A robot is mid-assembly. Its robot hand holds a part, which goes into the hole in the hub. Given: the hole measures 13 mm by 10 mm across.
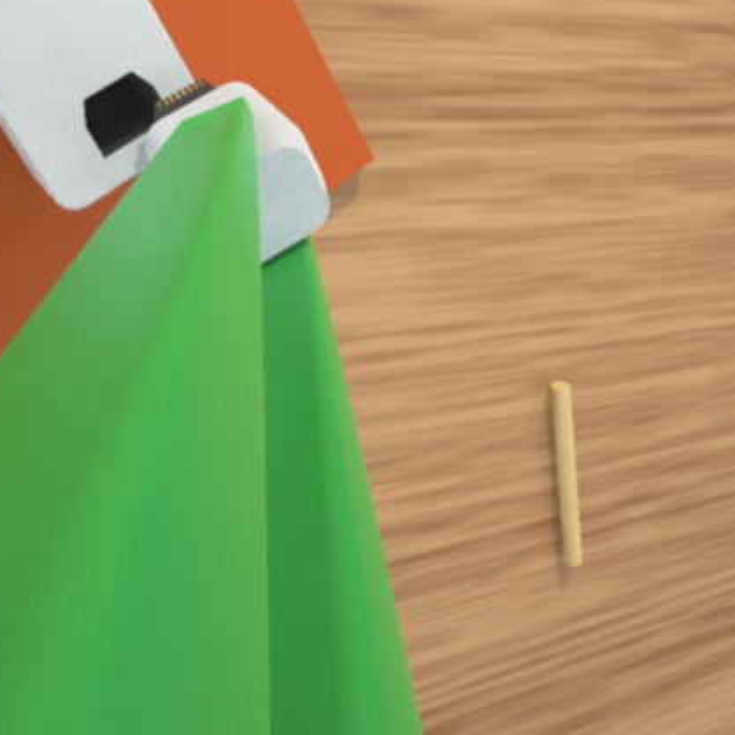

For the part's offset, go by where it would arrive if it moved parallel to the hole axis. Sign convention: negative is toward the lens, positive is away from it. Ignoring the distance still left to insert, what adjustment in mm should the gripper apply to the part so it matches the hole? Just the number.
-10.0

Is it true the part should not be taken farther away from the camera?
Yes

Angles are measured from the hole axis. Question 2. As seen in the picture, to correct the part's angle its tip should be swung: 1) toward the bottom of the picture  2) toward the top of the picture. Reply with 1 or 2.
1

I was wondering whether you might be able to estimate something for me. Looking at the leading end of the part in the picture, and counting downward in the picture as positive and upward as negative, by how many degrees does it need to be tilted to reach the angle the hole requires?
+12°

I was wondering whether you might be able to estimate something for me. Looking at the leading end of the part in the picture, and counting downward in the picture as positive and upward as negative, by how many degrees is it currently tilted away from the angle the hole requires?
-12°

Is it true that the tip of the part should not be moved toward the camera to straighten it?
No

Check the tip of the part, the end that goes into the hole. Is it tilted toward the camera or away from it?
Away from it
